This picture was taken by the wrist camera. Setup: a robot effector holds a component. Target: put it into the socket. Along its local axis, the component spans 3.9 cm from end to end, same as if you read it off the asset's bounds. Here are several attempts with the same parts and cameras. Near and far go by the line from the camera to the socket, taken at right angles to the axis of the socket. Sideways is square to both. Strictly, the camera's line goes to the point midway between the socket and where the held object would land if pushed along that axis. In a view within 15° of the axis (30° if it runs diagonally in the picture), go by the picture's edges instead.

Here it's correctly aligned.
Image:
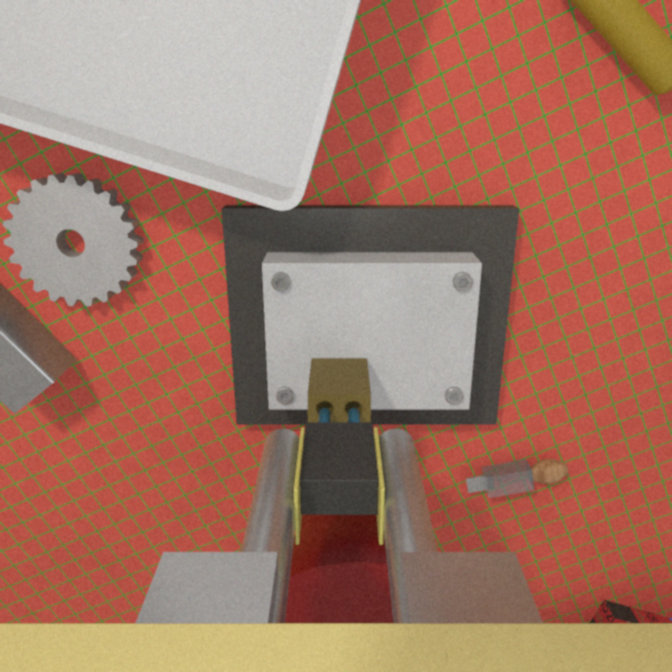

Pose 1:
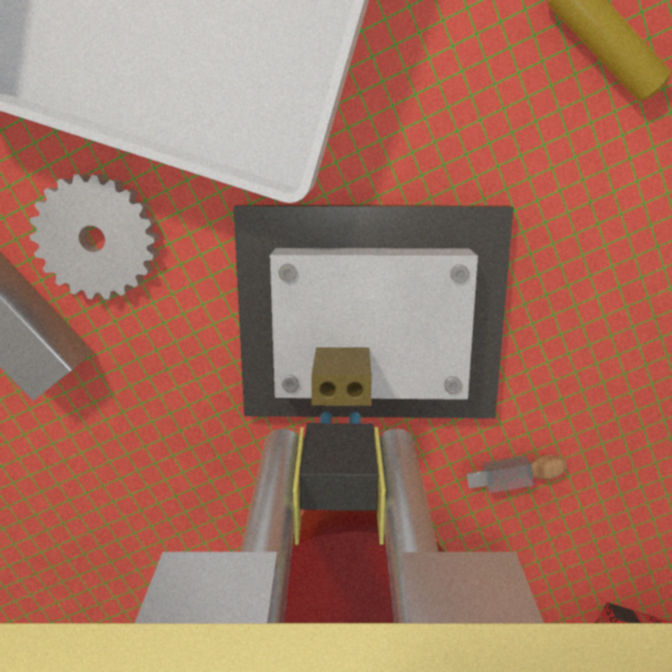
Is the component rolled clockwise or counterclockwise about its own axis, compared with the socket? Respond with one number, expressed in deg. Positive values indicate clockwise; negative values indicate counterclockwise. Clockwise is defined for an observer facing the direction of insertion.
0
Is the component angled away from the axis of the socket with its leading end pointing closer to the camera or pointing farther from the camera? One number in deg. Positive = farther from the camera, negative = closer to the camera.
0
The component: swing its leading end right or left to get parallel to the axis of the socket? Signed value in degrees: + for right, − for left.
0

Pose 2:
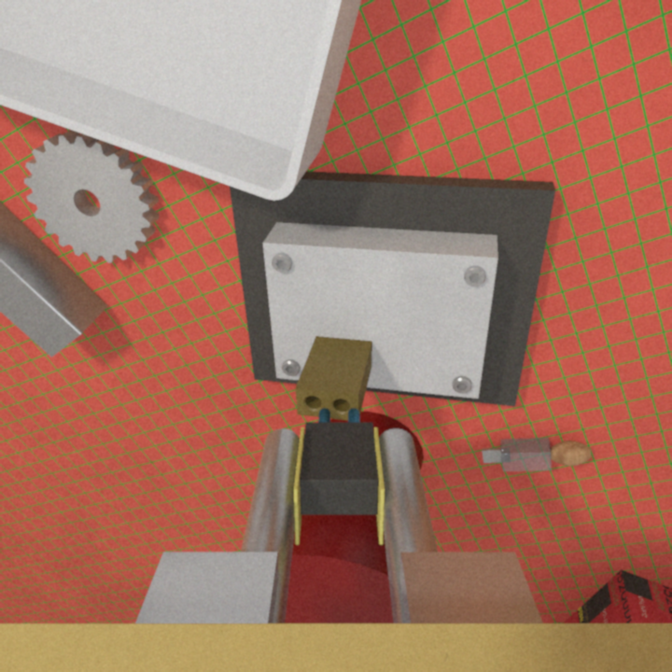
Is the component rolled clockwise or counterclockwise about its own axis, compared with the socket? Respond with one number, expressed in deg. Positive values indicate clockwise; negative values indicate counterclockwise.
0
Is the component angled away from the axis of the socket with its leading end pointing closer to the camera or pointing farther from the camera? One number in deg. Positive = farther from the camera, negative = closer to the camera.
16
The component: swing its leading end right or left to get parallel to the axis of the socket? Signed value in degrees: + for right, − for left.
7

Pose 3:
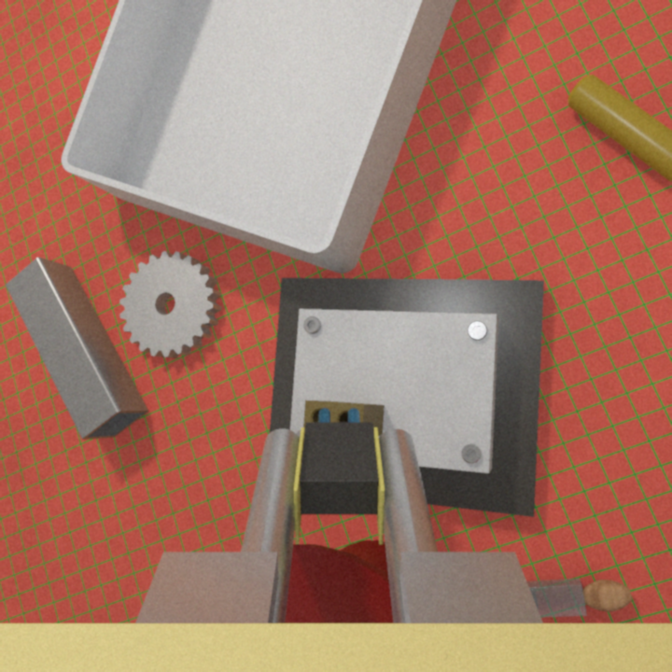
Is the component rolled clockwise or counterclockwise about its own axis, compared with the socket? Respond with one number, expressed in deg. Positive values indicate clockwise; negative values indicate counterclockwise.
0
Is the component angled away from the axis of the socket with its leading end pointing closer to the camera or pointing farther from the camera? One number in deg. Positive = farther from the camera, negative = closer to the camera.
16
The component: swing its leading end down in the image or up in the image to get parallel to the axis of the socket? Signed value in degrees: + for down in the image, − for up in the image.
28

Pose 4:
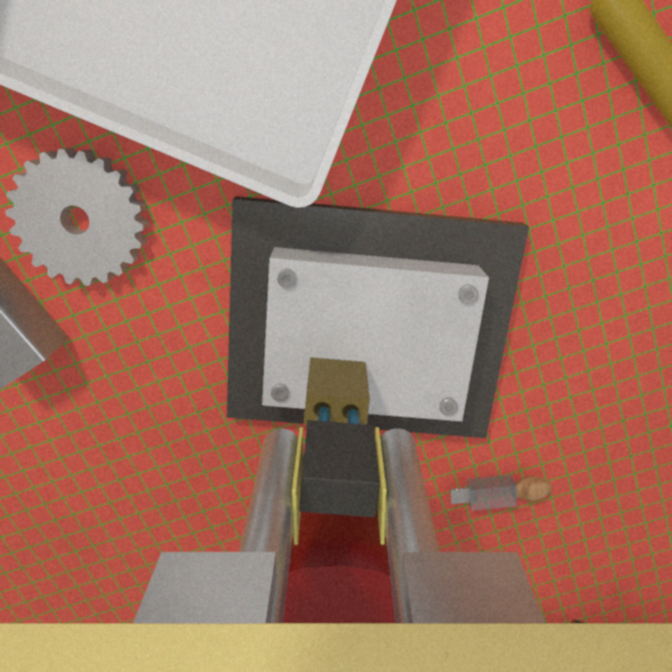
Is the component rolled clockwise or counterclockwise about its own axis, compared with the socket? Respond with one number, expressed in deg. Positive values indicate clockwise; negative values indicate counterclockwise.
0
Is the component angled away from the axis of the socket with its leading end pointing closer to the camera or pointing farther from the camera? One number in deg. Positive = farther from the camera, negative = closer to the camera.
0
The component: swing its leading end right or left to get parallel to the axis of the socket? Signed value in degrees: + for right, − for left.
0

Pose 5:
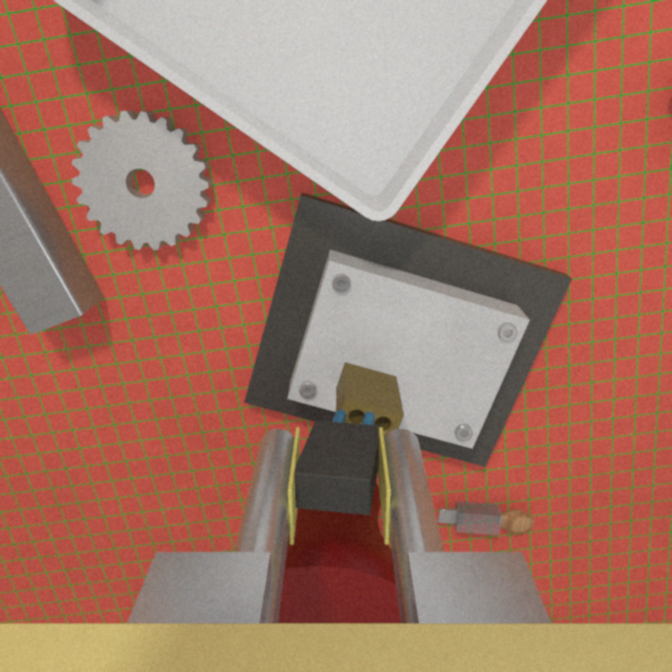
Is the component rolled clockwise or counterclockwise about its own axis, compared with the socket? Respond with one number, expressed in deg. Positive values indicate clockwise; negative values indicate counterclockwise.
-17
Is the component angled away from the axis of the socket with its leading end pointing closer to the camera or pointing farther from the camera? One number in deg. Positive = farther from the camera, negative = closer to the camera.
3
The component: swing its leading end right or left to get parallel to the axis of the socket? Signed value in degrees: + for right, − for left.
-9

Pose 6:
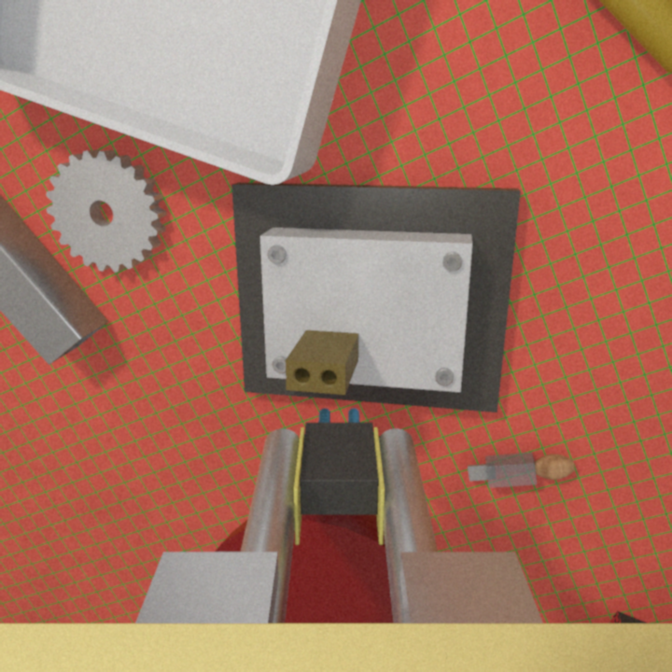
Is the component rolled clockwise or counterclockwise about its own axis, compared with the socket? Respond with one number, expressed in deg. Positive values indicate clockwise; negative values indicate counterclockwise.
0
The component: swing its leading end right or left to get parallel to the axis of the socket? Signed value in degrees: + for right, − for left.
10
